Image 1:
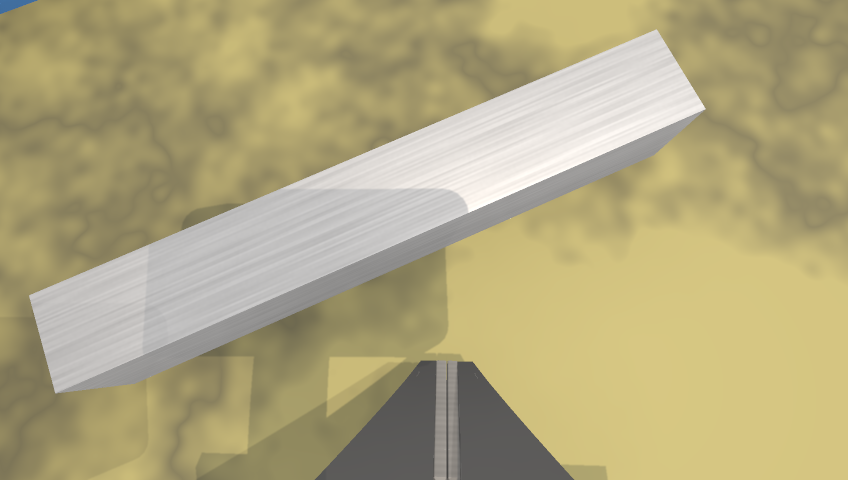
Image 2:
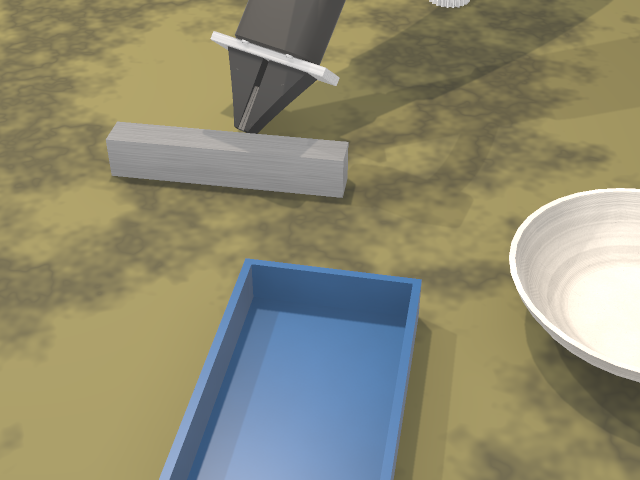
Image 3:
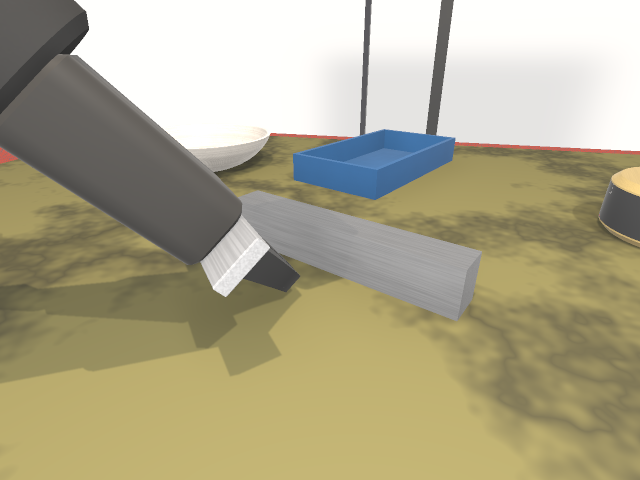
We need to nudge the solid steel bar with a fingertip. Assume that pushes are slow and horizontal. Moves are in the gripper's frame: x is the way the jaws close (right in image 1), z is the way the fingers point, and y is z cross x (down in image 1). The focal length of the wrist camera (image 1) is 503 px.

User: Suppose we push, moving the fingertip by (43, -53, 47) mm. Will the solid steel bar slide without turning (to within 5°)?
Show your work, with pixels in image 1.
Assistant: The push goes from (446, 375) to (623, 85).
In image 1, it goes mostly up.
The center of mass is at (381, 216). Projected to the push's height, it's at (383, 221).
The push's line passes right of the center of mass.
Pushing up, right of the center of mass, turns it counterclockwise.
Answer: No

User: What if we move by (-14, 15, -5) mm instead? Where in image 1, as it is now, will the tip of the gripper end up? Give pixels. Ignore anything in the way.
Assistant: (382, 437)

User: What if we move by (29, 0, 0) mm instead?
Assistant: (579, 379)
